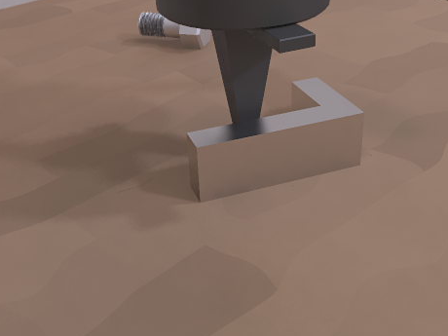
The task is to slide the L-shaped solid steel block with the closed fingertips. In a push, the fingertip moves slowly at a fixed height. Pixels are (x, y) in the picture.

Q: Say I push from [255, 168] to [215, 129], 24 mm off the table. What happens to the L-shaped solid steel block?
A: It slides, and turns clockwise by about 30° (seen from above).
